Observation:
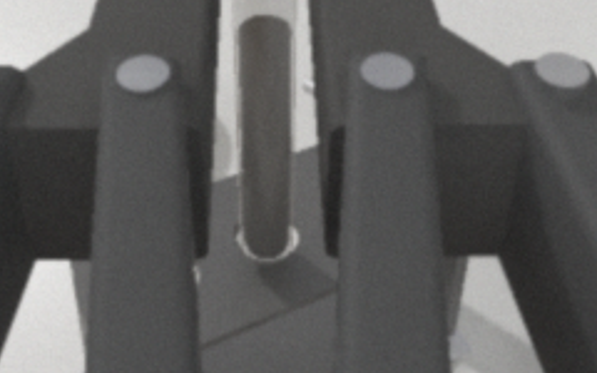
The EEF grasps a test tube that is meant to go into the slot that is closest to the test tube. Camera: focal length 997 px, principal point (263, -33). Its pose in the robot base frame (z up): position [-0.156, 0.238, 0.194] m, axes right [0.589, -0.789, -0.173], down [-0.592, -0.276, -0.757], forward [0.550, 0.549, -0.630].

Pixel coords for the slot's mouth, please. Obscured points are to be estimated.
(267, 233)
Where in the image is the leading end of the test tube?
(266, 245)
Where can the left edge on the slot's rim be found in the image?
(237, 232)
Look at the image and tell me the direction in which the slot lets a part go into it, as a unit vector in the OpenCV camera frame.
[0.00, 0.82, 0.57]
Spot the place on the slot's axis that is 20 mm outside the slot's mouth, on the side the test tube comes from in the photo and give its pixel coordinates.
(268, 152)
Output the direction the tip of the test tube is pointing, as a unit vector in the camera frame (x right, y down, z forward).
[0.01, 0.82, 0.58]
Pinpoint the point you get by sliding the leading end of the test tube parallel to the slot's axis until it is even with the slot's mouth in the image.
(266, 255)
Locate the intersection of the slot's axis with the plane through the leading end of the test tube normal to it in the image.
(267, 223)
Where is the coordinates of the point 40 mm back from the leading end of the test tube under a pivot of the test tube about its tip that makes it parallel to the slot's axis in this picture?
(268, 66)
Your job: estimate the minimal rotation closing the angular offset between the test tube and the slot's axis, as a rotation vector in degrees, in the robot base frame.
[0, 1, 0]
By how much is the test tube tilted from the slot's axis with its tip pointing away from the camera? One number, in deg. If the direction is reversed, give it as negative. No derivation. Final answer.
0.9
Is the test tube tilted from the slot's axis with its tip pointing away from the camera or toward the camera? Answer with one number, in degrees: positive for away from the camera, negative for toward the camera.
0.9
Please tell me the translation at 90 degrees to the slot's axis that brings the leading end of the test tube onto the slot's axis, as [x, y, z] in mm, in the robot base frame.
[3.9, 2.8, -0.5]
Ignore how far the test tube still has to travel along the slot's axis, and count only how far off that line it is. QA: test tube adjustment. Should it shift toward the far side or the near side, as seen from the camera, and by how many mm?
Far side, 4.9 mm
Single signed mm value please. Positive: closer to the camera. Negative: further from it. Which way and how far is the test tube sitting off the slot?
4.9
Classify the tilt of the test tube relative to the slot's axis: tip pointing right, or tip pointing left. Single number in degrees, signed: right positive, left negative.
0.7
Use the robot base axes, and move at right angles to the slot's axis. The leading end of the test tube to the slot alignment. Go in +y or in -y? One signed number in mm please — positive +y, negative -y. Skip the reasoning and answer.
2.8
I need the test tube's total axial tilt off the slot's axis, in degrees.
1.1°
